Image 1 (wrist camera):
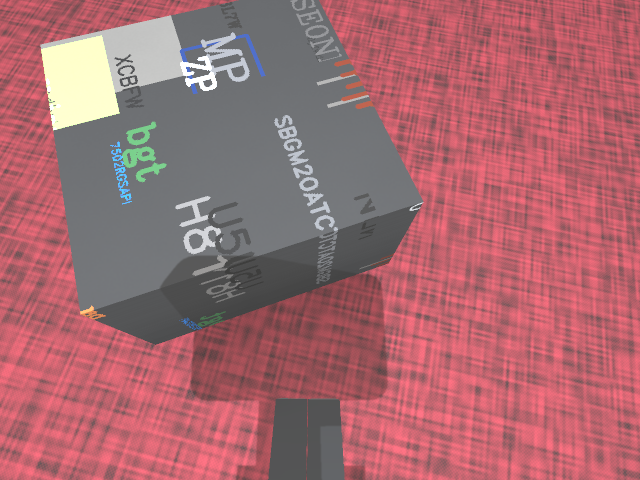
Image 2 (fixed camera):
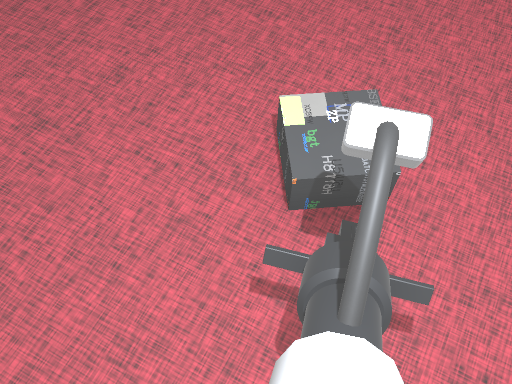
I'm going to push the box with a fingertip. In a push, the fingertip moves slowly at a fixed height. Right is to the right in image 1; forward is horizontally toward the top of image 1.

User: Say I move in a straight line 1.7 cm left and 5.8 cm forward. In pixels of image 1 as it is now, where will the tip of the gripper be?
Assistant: (258, 230)

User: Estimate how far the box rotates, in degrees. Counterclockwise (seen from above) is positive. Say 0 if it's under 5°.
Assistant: 0
